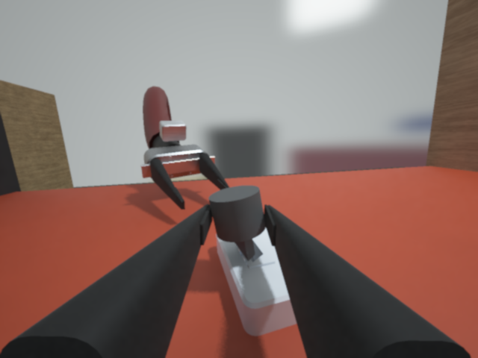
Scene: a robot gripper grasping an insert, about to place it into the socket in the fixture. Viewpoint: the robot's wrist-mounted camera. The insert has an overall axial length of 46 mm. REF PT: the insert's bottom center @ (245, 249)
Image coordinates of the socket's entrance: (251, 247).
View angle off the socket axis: 60 degrees
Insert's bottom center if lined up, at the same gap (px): (251, 245)
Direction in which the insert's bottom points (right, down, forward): [0.18, 0.96, 0.20]

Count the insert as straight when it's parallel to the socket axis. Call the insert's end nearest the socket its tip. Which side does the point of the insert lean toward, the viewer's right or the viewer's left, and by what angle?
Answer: The viewer's right, 8°

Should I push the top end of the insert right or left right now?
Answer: Right

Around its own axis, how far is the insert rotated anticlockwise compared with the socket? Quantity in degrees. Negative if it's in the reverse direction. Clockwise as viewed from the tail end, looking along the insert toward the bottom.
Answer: +3

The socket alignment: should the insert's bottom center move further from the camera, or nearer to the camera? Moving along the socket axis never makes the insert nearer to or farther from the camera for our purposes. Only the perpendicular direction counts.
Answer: Further
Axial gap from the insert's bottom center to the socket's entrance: 2 mm
